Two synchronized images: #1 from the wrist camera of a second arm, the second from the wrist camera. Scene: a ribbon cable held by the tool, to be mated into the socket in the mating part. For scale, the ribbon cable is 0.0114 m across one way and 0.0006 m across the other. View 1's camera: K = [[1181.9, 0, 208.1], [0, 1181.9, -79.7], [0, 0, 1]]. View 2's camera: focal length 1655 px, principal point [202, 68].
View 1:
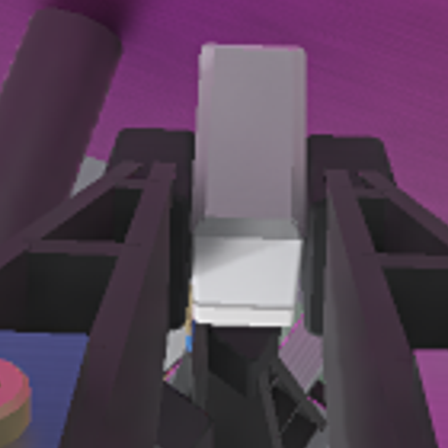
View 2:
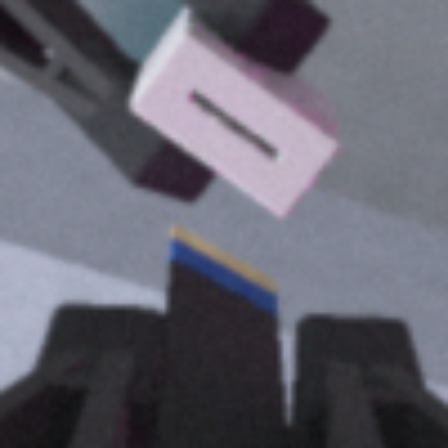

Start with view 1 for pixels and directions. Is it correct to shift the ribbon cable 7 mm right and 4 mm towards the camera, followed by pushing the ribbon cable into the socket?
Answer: No. Twist the ribbon cable 6° clockwise, as seen from its rear end. Then make that move, and push it straight in.
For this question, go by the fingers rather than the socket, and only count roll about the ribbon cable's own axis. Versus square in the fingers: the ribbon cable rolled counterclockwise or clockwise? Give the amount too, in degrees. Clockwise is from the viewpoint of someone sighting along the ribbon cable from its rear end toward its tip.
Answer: clockwise, 28°
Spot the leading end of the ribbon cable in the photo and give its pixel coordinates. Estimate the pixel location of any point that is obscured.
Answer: [193, 282]
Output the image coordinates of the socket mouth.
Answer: [246, 233]
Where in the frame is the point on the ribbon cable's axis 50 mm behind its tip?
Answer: [201, 398]
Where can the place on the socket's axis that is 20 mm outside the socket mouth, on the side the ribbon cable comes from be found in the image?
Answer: [243, 300]
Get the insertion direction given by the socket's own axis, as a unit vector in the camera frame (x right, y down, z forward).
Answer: [-0.01, -0.63, -0.77]
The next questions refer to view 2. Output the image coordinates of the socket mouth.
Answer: [236, 125]
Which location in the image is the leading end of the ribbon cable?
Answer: [223, 255]
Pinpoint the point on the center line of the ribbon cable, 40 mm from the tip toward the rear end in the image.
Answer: [225, 419]
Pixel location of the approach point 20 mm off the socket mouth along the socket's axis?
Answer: [234, 171]
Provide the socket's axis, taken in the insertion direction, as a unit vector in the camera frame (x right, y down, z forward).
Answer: [0.03, -0.19, 0.98]
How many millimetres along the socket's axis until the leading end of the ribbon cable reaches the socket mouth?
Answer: 24 mm
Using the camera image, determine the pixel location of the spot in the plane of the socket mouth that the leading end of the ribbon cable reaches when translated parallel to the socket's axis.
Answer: [226, 191]
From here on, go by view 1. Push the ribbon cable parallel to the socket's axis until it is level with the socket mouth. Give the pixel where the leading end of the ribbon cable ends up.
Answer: [190, 201]
